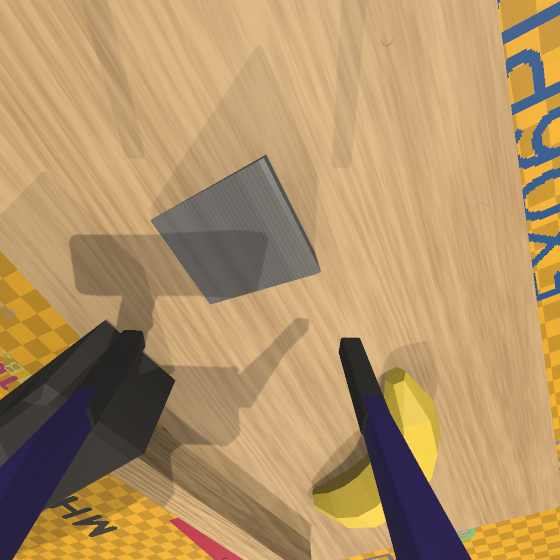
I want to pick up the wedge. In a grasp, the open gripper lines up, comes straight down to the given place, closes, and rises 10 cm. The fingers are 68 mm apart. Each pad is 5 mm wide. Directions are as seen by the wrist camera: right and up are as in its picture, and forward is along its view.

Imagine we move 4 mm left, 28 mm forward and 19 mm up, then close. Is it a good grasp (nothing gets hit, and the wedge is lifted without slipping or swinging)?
No.

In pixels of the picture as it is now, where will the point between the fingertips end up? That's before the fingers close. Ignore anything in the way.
(242, 287)

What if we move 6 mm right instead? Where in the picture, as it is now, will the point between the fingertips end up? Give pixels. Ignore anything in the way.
(260, 341)

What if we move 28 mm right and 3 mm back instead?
(323, 343)

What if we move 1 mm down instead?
(242, 344)

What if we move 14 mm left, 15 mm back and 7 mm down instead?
(190, 374)
